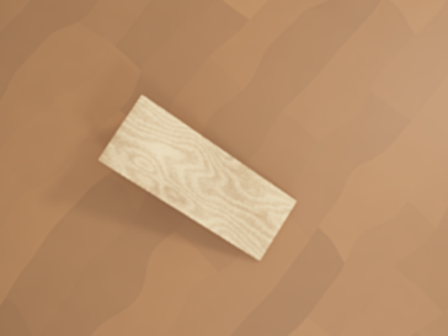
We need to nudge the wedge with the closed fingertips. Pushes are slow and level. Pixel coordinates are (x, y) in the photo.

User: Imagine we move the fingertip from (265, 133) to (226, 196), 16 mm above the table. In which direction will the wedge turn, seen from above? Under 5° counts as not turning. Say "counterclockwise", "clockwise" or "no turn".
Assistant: clockwise

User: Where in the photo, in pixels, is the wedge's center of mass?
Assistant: (183, 169)

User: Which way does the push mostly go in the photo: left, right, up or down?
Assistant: down
